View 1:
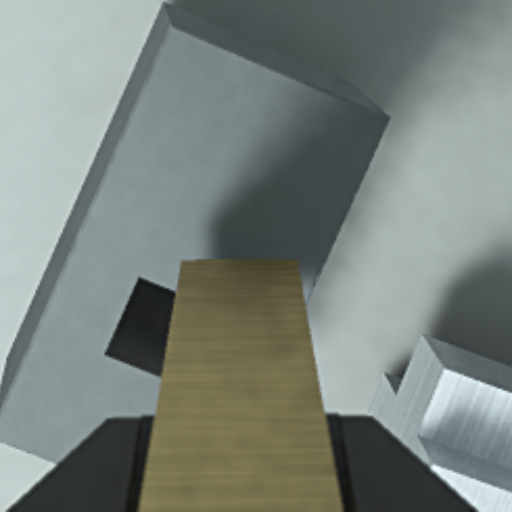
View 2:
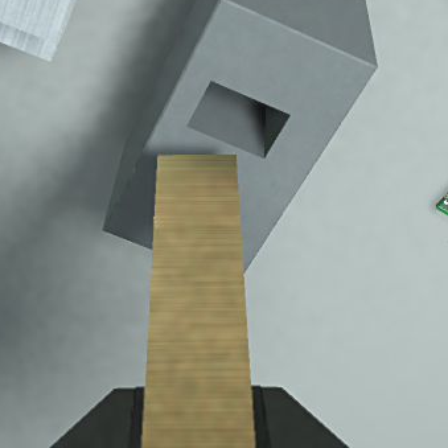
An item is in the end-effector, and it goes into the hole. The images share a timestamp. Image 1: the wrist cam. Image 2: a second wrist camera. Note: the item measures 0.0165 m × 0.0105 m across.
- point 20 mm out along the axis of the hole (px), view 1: [185, 386]
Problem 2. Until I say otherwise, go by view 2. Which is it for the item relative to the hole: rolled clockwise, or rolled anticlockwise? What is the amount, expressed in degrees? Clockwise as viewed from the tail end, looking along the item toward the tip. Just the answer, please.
anticlockwise, 24°
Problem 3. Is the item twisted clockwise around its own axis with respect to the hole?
no
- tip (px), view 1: [239, 295]
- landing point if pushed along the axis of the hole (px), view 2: [200, 152]
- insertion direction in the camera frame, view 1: [-0.09, -0.09, 0.99]
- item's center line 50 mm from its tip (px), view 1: [240, 414]
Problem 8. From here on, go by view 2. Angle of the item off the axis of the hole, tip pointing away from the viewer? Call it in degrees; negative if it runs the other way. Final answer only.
-2
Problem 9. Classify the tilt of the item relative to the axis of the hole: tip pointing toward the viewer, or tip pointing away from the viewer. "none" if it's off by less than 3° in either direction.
none
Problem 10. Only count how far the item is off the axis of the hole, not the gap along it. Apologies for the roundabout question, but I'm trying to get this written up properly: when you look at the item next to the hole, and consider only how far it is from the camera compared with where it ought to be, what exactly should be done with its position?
Move it closer to the camera
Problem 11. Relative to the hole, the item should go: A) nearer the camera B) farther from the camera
A
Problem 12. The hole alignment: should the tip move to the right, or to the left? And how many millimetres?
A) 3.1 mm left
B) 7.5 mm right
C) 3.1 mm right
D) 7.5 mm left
B
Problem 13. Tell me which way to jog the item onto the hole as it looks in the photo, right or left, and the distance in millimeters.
Right, 7.5 millimeters
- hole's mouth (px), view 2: [238, 120]
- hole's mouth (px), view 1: [179, 339]
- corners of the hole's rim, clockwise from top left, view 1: [138, 276], [254, 323], [220, 401], [103, 355]
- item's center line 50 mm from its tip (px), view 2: [197, 356]
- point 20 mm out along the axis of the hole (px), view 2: [234, 174]
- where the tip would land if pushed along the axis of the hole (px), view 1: [235, 279]
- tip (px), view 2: [197, 174]
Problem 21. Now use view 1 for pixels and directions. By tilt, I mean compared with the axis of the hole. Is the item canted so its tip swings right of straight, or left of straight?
Right
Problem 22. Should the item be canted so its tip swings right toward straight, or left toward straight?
Left
